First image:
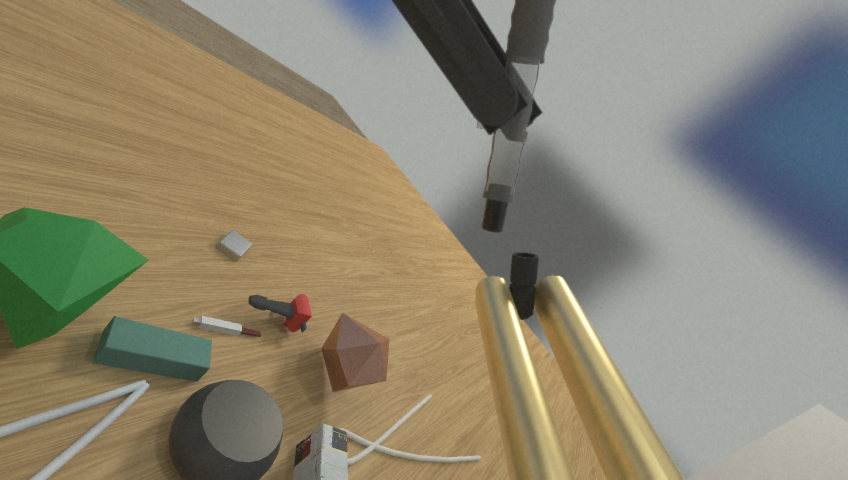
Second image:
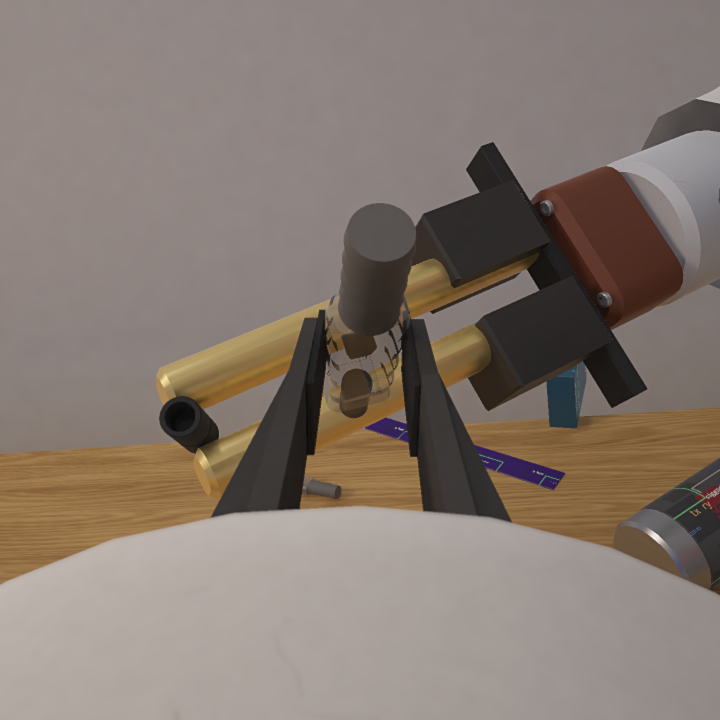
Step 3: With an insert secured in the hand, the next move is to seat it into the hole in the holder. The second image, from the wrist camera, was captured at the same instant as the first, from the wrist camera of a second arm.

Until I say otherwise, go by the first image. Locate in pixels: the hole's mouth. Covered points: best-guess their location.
(525, 255)

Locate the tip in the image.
(492, 229)

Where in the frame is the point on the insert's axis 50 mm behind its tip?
(527, 43)

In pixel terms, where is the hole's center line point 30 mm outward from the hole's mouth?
(532, 177)

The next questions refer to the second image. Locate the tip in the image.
(353, 405)

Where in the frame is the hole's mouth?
(180, 416)

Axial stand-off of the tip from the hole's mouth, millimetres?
15.5 mm

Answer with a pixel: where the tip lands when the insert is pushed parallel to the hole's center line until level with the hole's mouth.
(354, 419)

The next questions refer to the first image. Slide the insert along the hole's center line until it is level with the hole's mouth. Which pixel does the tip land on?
(488, 279)

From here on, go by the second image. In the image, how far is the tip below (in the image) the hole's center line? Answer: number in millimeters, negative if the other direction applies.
0.8

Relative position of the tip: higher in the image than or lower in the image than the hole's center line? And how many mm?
lower, 0.8 mm

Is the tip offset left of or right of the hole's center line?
right

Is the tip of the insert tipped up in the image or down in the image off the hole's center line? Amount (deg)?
down, 7°

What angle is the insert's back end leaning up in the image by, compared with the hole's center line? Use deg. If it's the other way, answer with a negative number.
7
